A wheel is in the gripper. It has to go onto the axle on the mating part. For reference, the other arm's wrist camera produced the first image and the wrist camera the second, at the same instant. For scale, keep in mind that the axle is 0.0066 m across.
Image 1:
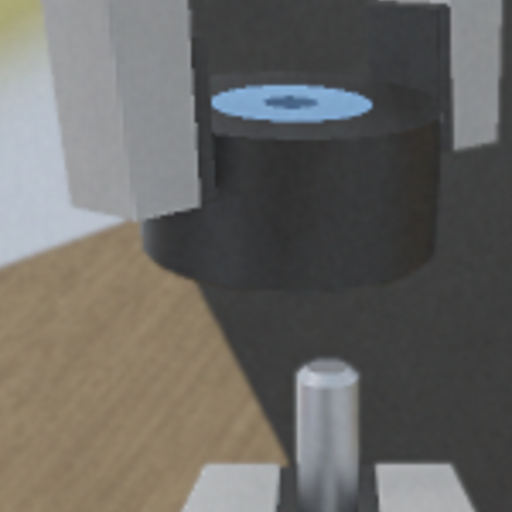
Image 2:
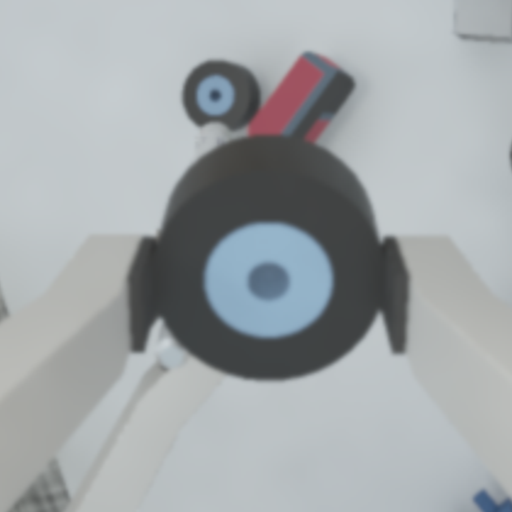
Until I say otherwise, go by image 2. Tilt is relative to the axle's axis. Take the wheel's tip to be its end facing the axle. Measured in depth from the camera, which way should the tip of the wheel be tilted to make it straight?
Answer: Away from the camera

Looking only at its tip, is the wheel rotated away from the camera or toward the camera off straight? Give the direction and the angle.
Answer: Toward the camera, 3°

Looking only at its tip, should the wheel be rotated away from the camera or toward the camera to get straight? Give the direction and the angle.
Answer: Away from the camera, 3°

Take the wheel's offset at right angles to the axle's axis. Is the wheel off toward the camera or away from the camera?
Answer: toward the camera

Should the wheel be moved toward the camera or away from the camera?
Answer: away from the camera

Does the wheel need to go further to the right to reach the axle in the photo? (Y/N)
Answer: N

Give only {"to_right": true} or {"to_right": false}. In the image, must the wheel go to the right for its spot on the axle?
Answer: {"to_right": false}
